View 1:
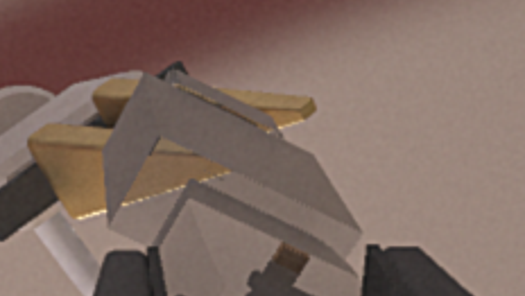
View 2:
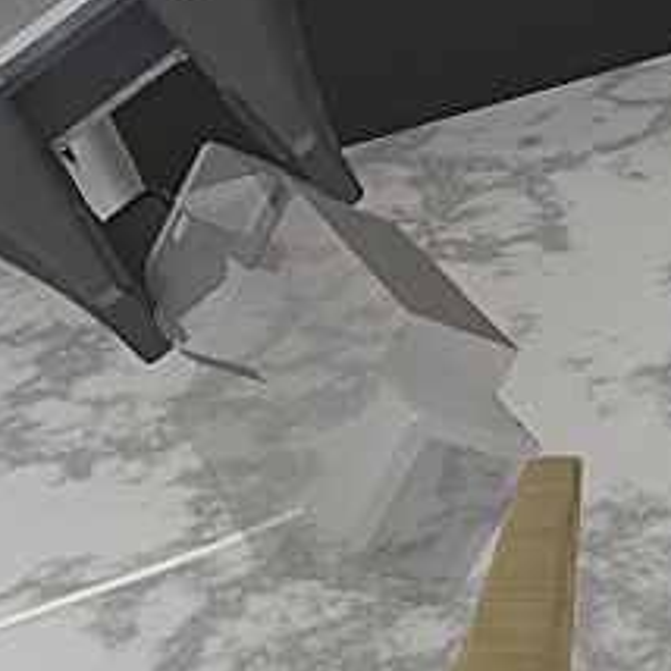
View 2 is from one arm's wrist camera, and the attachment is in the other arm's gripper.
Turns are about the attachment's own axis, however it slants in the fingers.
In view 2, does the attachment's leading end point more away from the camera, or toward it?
Toward
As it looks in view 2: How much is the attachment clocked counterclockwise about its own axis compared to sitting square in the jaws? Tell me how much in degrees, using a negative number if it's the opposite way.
27
